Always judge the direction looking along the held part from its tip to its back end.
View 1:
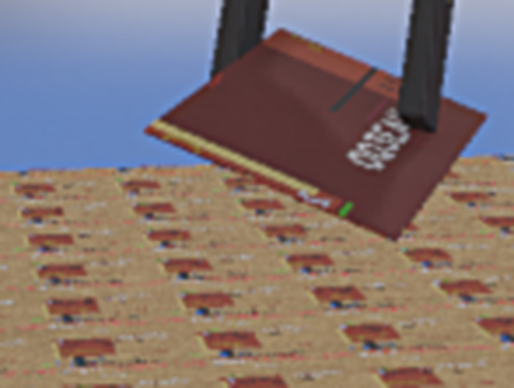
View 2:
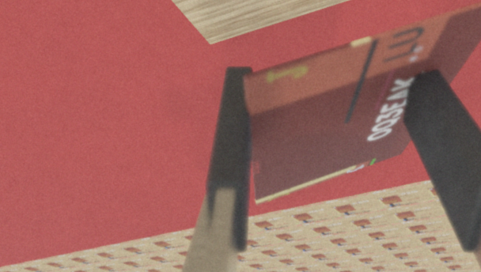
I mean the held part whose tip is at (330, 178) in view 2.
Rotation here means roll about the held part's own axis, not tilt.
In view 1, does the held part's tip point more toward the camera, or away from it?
toward
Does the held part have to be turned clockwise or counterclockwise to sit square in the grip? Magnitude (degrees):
counterclockwise, 19.8°
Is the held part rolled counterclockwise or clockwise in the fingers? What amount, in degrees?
clockwise, 19.8°
